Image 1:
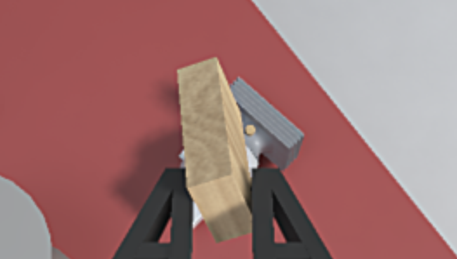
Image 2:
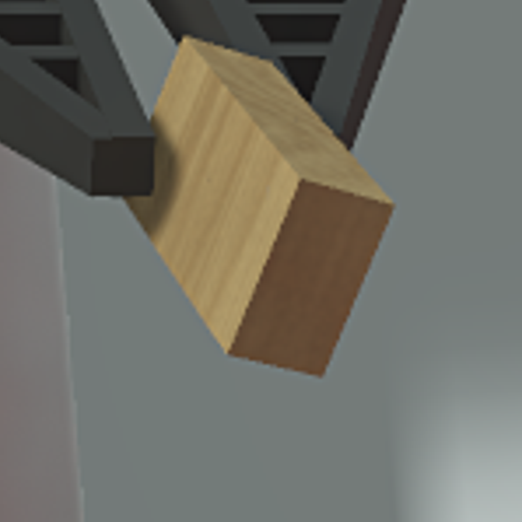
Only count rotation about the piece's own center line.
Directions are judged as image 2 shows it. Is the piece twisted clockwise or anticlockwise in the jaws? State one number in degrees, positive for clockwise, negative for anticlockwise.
19

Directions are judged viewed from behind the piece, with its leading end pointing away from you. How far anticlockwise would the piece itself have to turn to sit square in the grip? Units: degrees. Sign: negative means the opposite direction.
-19

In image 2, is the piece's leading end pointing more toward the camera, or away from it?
Toward
